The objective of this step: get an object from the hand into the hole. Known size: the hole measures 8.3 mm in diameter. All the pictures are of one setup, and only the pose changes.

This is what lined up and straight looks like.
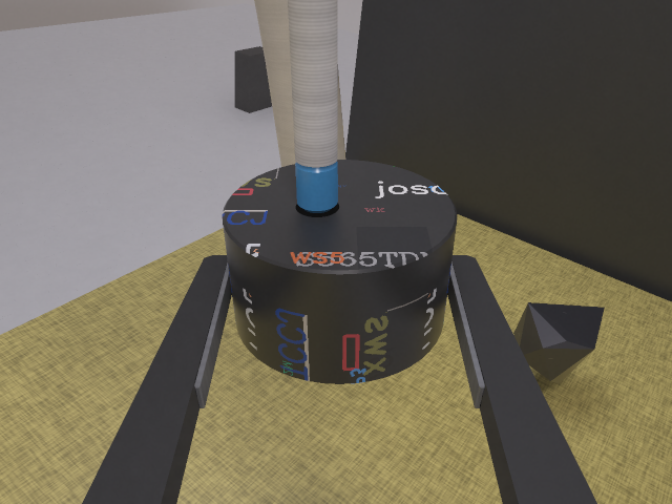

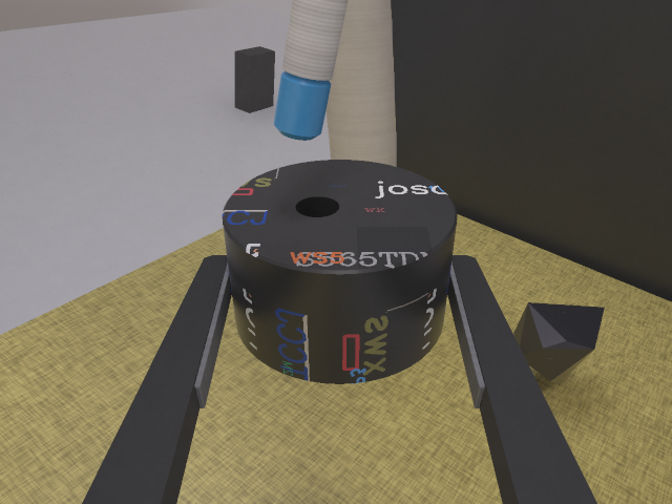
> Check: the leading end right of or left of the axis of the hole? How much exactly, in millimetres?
left, 3.2 mm
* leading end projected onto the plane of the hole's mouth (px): (300, 230)

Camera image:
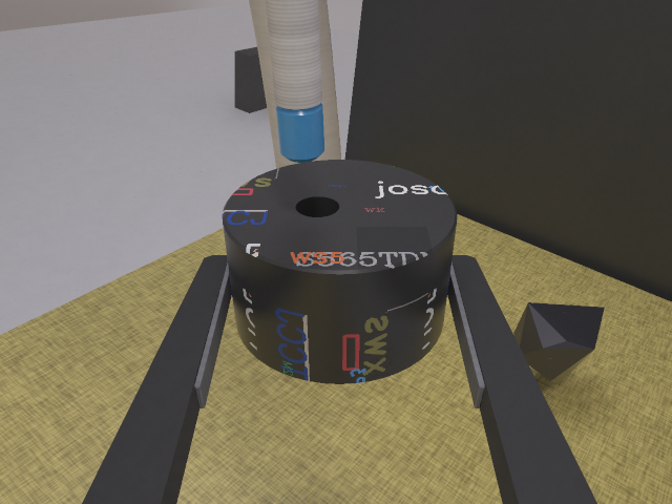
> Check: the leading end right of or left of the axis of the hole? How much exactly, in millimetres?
left, 2.4 mm
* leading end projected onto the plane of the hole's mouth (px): (305, 215)

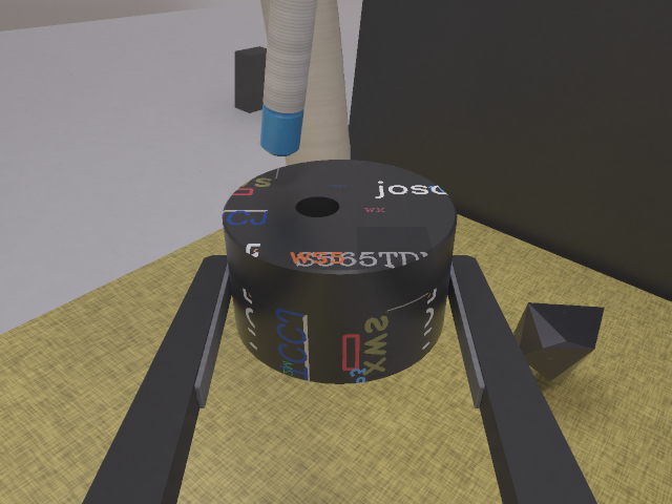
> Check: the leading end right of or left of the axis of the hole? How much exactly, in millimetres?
left, 6.8 mm
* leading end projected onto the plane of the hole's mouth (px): (281, 184)
